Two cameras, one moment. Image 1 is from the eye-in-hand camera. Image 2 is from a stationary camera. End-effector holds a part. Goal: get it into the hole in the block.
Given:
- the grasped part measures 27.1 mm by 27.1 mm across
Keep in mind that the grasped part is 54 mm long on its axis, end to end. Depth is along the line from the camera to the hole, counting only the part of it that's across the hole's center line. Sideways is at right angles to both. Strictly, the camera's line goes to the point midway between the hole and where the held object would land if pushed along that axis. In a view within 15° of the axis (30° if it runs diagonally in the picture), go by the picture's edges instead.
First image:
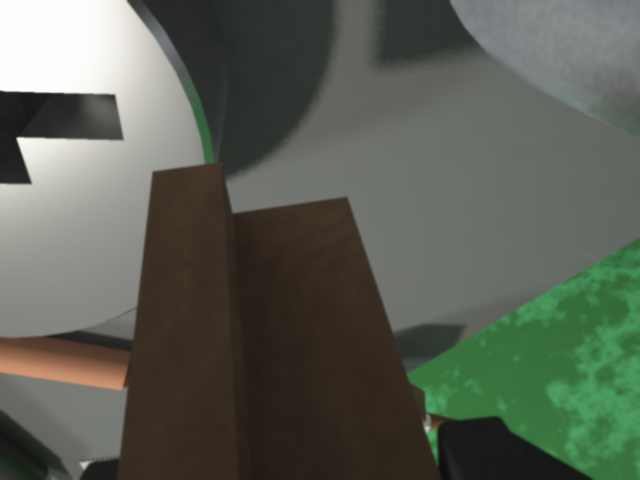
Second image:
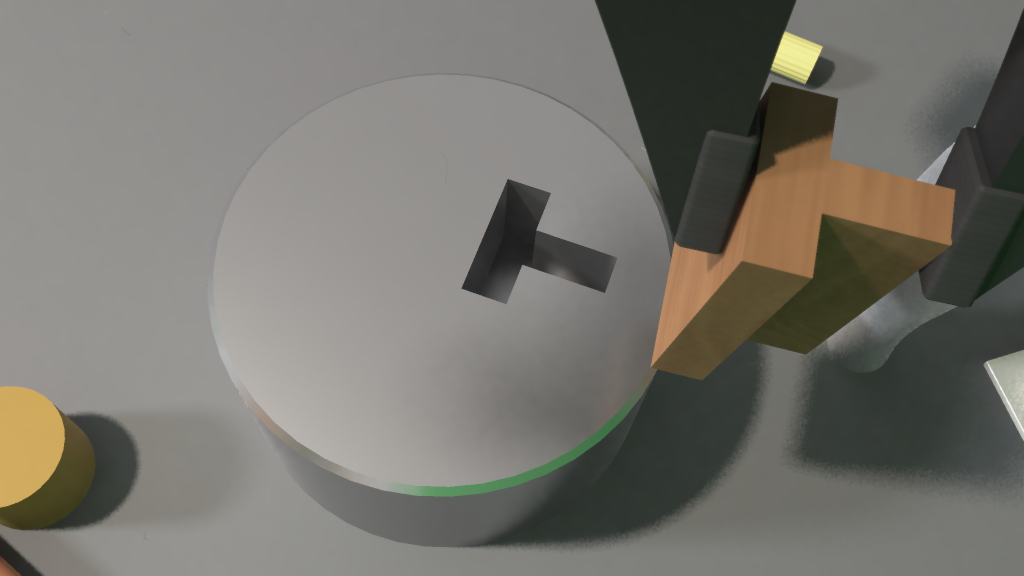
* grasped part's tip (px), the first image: (263, 229)
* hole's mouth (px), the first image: (34, 115)
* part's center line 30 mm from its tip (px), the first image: (286, 402)
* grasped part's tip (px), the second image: (736, 315)
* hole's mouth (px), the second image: (547, 253)
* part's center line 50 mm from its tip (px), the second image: (844, 205)
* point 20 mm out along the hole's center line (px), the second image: (555, 205)
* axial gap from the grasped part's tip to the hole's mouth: 19.0 mm
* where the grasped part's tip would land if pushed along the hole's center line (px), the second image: (714, 353)
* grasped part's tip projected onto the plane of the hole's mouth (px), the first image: (263, 166)
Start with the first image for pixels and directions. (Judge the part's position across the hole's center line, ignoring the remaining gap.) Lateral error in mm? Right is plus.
38.5 mm
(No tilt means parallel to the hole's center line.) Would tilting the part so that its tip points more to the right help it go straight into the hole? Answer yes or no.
yes
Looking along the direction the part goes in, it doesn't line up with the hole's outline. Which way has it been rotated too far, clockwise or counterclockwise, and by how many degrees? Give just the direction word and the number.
counterclockwise 7
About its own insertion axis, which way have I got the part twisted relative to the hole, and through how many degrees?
Counterclockwise, through 7 degrees.
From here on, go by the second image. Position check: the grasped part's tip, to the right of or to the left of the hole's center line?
right
